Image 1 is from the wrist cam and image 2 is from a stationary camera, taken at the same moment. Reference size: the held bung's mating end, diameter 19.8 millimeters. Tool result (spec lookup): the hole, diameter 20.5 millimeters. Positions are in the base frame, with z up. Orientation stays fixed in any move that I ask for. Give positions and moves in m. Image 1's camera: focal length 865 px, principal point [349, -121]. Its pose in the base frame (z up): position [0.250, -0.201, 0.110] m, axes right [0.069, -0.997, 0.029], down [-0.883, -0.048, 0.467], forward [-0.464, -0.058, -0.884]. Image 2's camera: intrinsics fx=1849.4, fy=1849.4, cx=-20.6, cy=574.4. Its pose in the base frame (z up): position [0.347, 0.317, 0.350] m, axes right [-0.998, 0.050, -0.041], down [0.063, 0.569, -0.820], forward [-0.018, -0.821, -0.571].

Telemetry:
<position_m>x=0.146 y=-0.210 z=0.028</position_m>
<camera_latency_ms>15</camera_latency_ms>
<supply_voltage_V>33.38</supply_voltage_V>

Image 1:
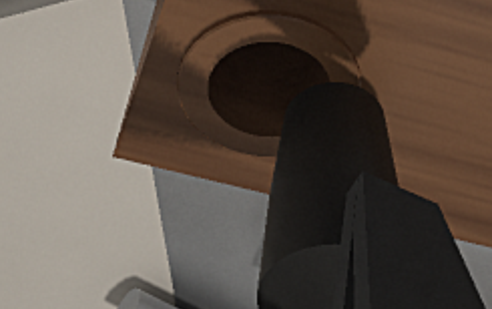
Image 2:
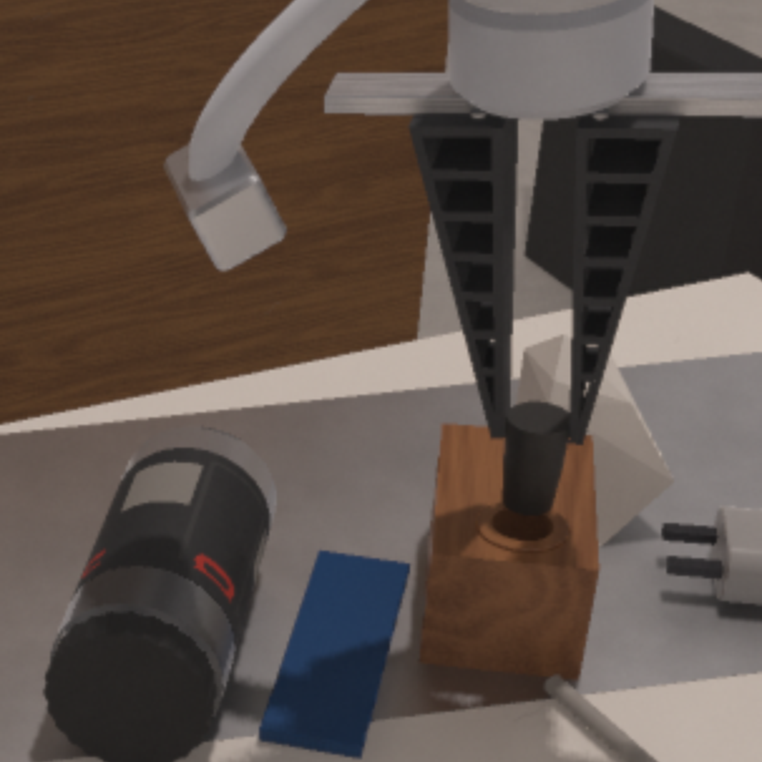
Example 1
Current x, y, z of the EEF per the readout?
x=0.146 y=-0.210 z=0.028

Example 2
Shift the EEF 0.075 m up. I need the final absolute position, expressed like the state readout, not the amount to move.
x=0.146 y=-0.210 z=0.103
